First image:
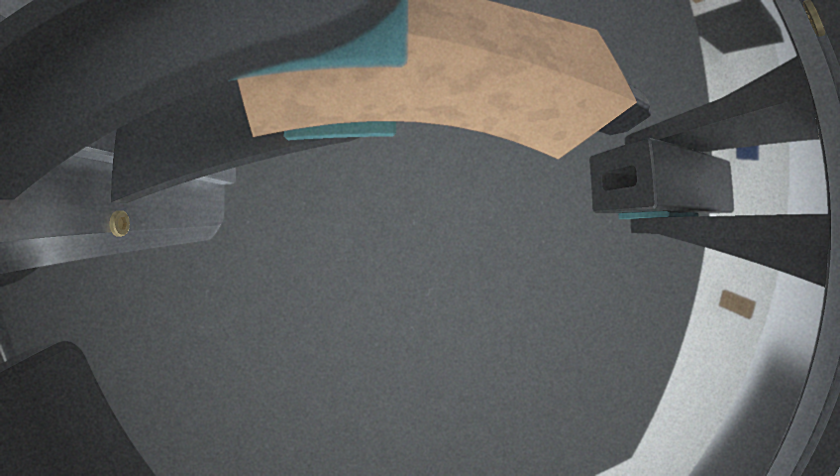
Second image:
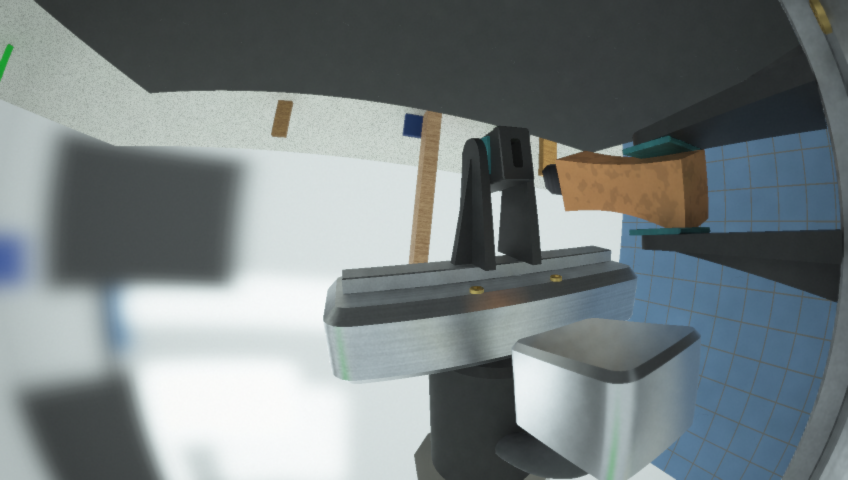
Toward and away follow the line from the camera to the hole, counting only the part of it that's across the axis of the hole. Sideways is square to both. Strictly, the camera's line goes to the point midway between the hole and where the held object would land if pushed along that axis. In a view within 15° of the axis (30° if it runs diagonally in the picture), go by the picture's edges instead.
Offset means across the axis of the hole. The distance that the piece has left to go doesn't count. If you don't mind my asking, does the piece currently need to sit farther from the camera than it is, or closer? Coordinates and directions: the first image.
farther

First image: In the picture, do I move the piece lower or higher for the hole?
Move it lower in the picture.

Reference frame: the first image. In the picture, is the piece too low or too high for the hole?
It's too high in the picture.

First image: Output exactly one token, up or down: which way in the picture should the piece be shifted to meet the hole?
down

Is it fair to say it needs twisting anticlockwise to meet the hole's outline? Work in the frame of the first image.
No

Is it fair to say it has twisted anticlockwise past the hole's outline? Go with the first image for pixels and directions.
Yes

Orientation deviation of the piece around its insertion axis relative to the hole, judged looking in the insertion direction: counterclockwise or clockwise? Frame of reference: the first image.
counterclockwise

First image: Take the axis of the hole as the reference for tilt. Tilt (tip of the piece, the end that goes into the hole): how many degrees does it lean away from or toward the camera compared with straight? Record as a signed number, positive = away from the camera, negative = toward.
10°

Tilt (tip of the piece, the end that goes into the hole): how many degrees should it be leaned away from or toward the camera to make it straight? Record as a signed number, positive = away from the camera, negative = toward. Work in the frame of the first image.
-10°

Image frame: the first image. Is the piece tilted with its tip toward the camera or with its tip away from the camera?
It's tilted 10° with its tip away from the camera.

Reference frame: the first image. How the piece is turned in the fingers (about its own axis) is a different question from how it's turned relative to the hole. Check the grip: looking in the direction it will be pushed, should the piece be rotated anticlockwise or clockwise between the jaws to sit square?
It should be rotated clockwise between the jaws.

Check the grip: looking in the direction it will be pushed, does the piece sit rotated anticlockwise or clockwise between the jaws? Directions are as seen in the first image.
It sits rotated anticlockwise between the jaws.

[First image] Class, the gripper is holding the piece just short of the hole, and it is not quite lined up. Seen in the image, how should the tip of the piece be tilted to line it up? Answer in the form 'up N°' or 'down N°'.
up 4°

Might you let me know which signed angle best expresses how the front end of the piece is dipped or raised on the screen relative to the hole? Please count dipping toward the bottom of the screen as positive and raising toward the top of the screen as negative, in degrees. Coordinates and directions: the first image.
+4°

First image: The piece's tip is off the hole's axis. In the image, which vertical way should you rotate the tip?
Up
